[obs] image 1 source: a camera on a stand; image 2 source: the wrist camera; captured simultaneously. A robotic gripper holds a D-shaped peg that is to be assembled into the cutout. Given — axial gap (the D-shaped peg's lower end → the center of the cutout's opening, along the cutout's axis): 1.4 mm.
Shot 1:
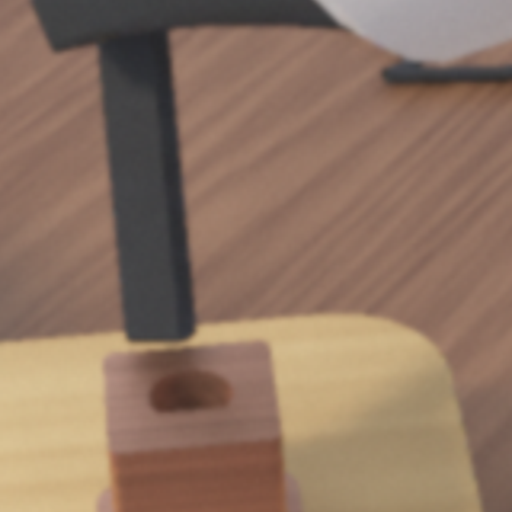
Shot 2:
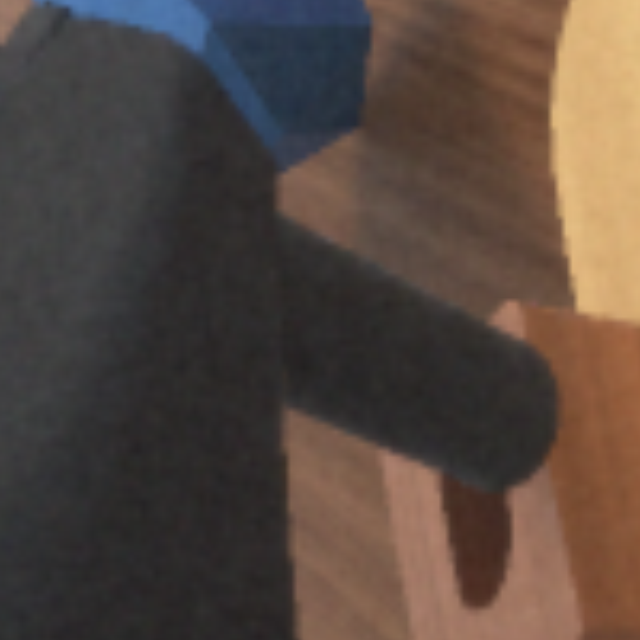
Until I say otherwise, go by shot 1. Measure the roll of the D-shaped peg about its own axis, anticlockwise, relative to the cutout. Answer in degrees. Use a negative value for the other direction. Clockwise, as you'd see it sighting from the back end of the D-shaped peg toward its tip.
-27.1
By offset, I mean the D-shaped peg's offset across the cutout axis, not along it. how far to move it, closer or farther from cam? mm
closer, 7.5 mm
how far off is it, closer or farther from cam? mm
farther, 7.5 mm
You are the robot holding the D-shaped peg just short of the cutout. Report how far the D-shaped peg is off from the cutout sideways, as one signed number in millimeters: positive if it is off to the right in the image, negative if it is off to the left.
-2.4 mm
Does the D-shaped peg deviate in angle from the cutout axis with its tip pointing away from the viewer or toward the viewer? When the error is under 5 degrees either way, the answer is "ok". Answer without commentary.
Toward
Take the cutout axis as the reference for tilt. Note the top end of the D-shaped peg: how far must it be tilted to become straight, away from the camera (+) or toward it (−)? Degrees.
-24.2°
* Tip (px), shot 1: [161, 340]
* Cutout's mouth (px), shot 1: [190, 395]
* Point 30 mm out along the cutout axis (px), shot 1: [169, 125]
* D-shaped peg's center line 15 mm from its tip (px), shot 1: [147, 188]
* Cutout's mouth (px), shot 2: [470, 523]
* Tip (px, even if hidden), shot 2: [505, 416]
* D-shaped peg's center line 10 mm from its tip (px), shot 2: [364, 350]
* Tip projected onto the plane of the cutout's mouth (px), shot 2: [531, 419]
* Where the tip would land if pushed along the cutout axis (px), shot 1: [162, 352]
